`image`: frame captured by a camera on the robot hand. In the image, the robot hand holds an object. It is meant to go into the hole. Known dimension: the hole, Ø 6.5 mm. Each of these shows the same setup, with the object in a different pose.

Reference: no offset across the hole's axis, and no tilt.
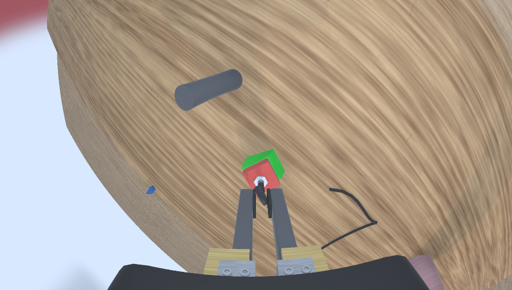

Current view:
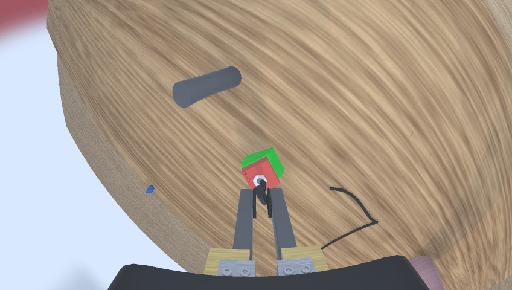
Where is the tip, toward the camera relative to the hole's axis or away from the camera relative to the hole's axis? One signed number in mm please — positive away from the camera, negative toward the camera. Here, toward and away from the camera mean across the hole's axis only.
0
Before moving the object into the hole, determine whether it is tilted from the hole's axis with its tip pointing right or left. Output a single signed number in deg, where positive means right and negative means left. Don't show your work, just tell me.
4
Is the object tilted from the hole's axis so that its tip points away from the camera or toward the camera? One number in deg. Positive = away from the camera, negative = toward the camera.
-7
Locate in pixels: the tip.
(262, 182)
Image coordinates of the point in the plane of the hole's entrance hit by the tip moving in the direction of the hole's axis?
(262, 180)
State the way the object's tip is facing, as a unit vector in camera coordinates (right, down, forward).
[0.07, -0.40, 0.92]

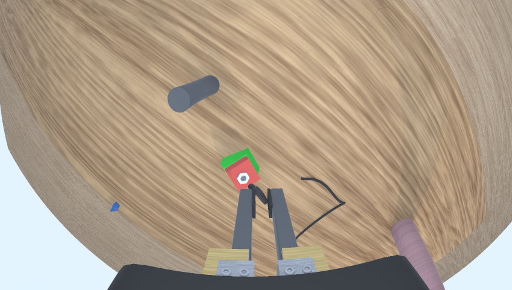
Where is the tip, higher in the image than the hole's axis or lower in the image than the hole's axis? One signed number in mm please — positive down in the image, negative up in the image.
-1
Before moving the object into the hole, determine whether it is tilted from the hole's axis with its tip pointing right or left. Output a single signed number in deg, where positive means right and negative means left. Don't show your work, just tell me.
-8
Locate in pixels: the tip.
(250, 186)
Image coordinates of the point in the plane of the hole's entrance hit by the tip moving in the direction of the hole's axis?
(244, 177)
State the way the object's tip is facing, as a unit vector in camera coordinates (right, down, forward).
[-0.44, -0.22, 0.87]

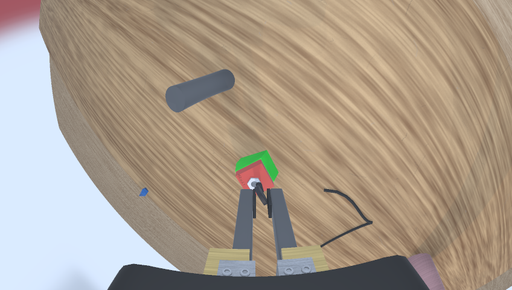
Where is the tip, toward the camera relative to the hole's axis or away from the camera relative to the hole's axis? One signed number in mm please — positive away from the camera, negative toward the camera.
0
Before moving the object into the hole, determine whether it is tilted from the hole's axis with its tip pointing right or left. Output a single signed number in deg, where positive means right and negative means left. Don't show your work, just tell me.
-3
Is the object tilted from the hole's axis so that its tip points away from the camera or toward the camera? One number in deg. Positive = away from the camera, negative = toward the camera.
0
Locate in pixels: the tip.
(258, 184)
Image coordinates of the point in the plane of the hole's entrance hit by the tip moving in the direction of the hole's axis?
(258, 183)
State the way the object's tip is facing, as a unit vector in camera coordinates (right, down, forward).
[-0.09, -0.28, 0.96]

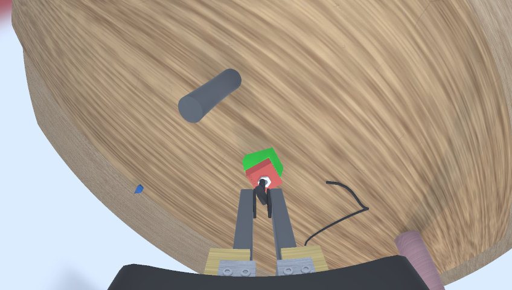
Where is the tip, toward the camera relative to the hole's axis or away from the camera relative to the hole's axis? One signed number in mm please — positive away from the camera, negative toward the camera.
-8
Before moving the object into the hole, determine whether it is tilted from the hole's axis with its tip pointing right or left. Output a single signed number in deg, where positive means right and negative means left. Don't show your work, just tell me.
12
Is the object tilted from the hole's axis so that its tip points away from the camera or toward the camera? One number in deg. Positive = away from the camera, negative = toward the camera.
-1
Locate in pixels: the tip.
(262, 181)
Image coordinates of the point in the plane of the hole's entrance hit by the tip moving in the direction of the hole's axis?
(260, 176)
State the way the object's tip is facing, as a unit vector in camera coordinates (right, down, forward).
[0.05, -0.44, 0.89]
